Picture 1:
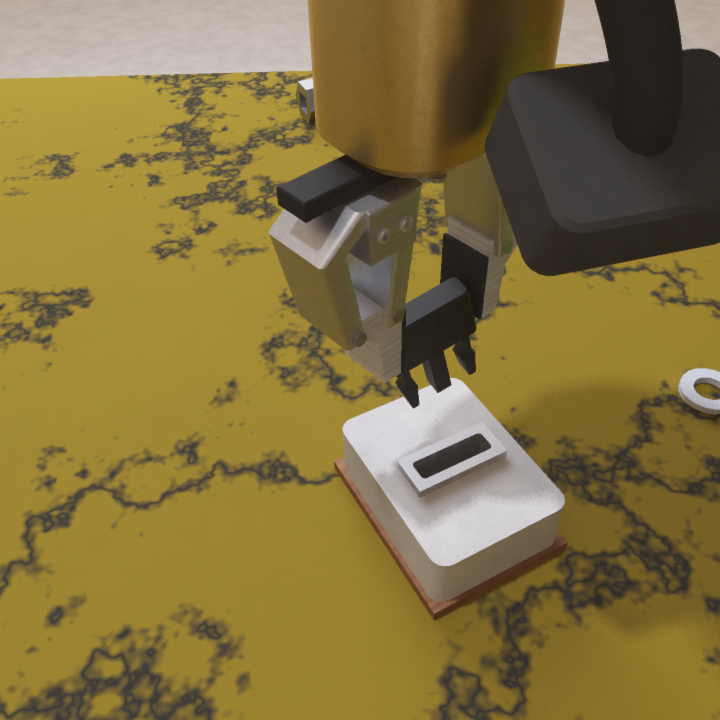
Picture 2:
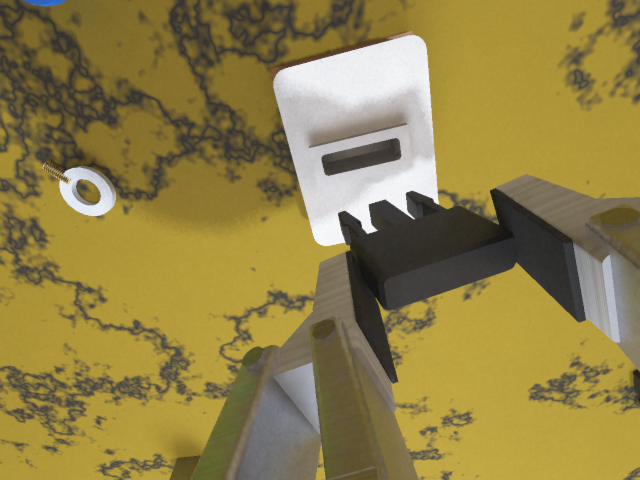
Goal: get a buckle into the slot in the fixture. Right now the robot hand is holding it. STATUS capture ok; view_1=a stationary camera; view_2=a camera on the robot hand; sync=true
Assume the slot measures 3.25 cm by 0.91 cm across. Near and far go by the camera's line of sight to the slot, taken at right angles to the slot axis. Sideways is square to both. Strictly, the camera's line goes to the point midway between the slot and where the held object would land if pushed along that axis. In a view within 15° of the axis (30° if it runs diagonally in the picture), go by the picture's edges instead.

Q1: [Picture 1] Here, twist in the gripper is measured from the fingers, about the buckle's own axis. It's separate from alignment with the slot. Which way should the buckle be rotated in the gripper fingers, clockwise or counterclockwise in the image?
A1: Counterclockwise

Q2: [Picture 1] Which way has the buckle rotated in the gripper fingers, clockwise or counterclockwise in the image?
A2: Clockwise

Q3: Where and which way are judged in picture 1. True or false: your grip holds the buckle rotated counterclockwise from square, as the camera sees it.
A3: False

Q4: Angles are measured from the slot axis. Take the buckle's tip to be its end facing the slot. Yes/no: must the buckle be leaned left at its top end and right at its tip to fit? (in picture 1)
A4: no

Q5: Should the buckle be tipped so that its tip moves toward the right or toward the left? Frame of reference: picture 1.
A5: Its tip should move toward the left.

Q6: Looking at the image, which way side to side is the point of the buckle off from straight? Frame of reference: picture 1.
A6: Right

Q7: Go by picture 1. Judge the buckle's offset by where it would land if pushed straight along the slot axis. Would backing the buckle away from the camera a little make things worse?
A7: Yes

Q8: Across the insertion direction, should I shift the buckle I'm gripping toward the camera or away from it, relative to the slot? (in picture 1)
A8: I should shift it toward the camera.

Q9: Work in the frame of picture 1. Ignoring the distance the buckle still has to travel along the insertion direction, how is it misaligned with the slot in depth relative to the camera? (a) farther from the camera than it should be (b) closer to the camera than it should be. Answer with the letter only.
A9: a

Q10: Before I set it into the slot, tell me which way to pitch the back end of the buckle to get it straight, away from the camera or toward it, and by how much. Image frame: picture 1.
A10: Away from the camera by 8°

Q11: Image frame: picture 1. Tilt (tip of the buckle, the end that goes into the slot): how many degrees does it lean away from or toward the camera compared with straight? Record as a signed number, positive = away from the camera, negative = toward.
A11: 8°

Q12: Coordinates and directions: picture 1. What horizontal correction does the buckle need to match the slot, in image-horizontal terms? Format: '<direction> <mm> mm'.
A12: right 7 mm

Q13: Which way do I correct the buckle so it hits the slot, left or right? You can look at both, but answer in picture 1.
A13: right
